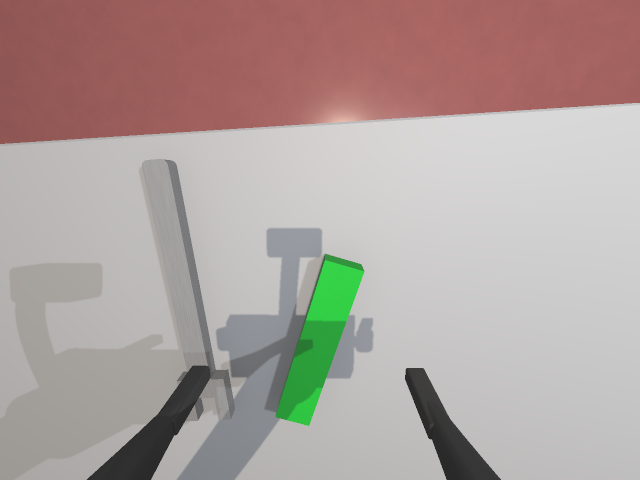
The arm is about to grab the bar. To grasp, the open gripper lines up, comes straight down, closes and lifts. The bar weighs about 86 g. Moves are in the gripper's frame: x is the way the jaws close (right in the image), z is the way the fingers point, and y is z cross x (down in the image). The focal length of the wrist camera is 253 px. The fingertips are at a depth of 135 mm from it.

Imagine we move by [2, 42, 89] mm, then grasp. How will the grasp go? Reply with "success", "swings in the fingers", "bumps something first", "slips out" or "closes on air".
success

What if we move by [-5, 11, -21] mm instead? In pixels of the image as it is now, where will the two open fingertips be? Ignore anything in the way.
[182, 425] and [405, 428]

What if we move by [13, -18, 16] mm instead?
[242, 324] and [421, 325]

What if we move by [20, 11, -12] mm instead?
[241, 409] and [452, 412]

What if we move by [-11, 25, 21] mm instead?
[212, 380] and [374, 382]
